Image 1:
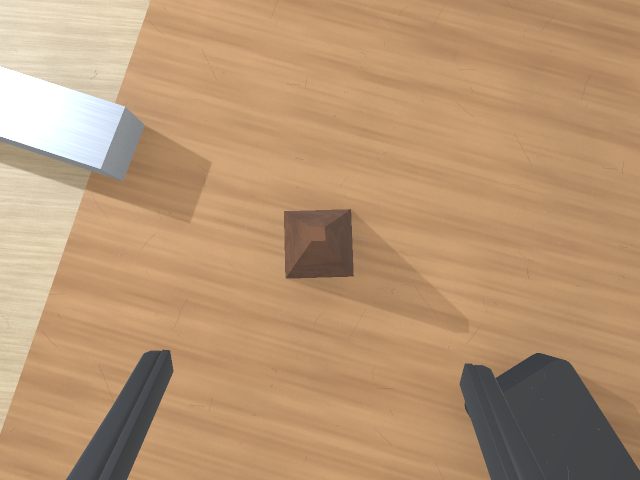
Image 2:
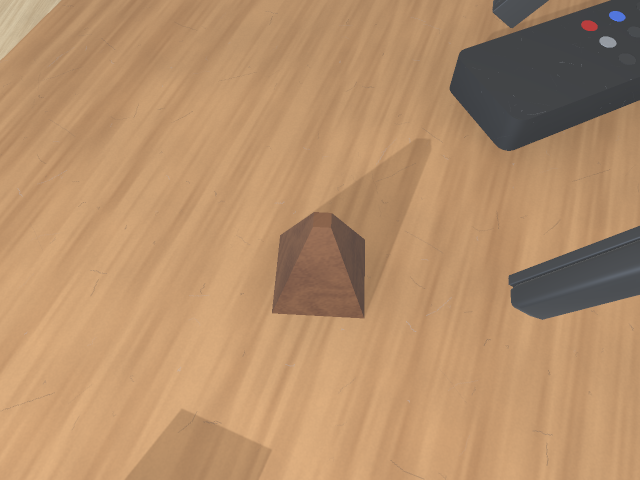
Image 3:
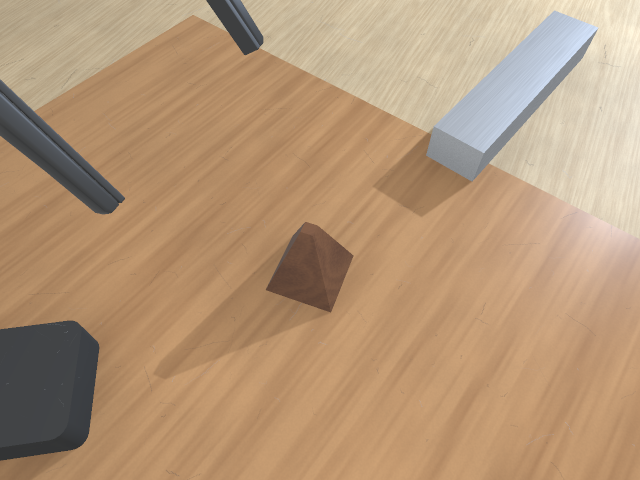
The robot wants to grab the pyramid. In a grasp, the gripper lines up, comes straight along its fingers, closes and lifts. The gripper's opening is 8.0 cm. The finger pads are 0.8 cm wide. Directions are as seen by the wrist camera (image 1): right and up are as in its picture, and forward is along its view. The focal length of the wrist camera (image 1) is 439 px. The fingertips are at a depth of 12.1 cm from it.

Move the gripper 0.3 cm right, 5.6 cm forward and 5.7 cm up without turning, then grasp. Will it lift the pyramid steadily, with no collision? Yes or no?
No

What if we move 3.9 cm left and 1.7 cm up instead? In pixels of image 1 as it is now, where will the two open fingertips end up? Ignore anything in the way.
(33, 299) and (321, 312)

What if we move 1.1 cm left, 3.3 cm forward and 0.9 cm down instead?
(173, 360) and (400, 371)

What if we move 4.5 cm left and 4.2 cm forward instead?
(90, 329) and (304, 338)

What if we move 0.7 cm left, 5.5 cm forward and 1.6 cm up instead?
(202, 283) and (401, 292)

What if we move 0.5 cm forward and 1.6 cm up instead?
(177, 298) and (456, 310)

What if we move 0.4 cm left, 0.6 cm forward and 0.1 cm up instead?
(167, 351) and (442, 363)
